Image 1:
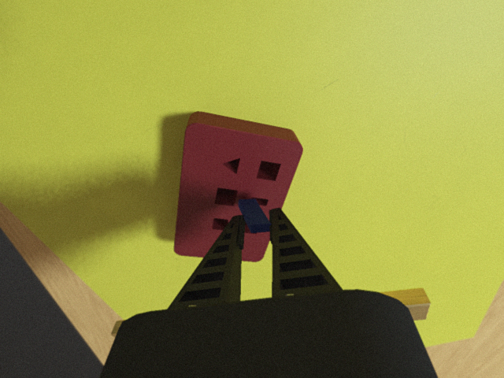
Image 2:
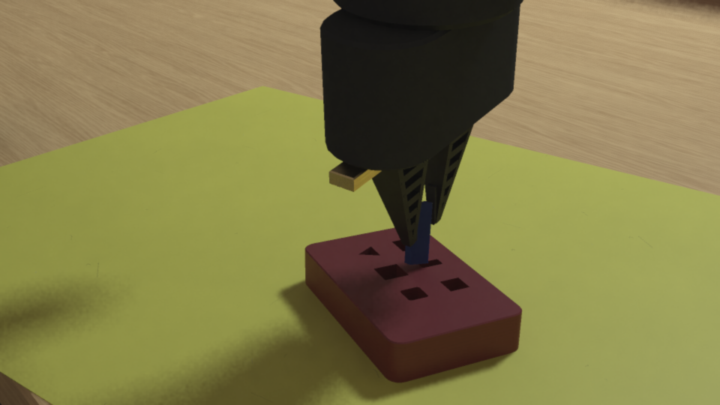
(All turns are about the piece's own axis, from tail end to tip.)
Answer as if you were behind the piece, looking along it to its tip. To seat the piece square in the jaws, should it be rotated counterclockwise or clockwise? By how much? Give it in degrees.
22 deg counterclockwise
